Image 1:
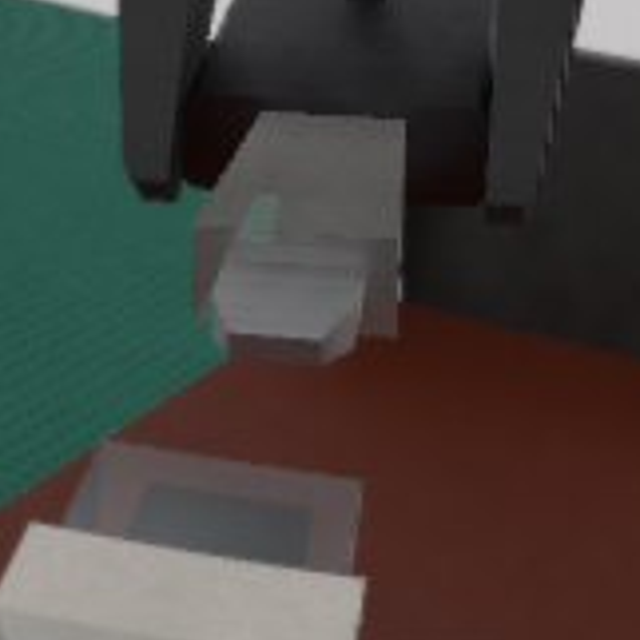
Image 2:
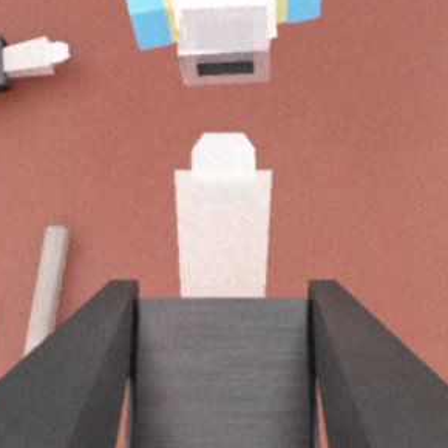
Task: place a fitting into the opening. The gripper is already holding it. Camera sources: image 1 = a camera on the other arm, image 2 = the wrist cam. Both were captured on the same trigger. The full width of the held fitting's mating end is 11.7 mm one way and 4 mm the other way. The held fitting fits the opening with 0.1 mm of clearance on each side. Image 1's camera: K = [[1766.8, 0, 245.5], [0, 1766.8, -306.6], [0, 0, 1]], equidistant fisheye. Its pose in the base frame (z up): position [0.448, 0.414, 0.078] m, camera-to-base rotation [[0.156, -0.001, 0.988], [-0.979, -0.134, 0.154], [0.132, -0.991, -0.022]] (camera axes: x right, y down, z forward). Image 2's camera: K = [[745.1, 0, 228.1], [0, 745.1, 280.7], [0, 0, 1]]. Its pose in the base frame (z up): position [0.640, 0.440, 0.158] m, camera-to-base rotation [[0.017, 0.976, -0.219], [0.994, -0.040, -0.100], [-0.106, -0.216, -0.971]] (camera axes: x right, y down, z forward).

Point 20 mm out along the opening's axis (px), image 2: (225,151)
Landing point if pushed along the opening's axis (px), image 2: (224,58)
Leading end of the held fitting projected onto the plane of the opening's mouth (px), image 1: (231,481)
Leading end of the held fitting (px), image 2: (223,137)
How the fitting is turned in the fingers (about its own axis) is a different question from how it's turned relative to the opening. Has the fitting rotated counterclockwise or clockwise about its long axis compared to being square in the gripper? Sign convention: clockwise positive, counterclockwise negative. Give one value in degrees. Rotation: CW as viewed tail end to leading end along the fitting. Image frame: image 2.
0
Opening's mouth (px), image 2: (225,68)
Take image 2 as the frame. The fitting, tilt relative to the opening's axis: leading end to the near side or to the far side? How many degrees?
Far side, 2°
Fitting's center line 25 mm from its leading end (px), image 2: (223,252)
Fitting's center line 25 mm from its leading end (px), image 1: (317,204)
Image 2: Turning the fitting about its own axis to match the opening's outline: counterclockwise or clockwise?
Counterclockwise
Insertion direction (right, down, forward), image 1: [-0.18, 0.16, -0.97]
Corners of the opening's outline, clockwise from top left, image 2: (195,63), (253,60), (254,73), (198,76)
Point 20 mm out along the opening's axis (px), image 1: (273,376)
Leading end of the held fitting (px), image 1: (274,349)
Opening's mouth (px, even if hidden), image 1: (227,517)
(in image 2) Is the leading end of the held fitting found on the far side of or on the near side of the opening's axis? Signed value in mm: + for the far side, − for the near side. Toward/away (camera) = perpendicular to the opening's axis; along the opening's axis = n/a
-3.3
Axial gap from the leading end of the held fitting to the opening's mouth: 19.0 mm
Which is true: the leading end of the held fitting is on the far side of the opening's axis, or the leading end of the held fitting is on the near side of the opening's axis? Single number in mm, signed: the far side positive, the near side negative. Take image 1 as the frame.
-3.3
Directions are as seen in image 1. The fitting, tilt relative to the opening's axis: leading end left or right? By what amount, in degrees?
Right, 1°
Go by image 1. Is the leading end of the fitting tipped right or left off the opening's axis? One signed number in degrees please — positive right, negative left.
1
